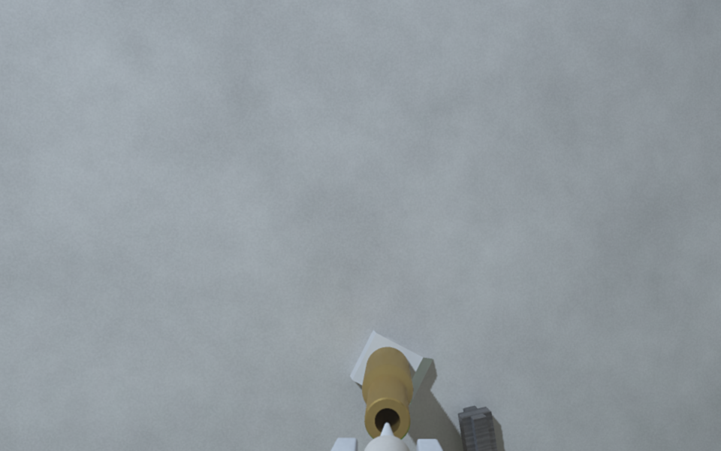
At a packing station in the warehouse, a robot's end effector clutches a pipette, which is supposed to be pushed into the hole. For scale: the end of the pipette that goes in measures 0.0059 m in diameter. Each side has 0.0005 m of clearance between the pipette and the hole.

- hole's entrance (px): (387, 421)
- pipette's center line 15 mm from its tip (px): (387, 441)
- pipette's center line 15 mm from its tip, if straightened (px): (387, 443)
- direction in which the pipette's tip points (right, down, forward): [0.05, 0.10, 0.99]

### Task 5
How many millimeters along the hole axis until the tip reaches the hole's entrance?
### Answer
Can't tell exactly when looking along the axis: probably 4 to 22 mm. A side view would help.

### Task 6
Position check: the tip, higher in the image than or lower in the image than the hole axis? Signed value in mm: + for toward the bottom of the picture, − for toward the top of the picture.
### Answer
-2.5

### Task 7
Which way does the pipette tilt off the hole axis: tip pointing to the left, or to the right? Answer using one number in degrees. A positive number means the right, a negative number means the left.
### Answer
0
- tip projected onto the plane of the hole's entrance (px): (387, 411)

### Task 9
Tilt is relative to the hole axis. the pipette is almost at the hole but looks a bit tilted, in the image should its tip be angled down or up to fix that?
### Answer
its tip should be angled up.

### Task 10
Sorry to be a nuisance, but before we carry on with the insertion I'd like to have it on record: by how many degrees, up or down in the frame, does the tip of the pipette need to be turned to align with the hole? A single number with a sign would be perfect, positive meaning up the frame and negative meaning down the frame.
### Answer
+2°
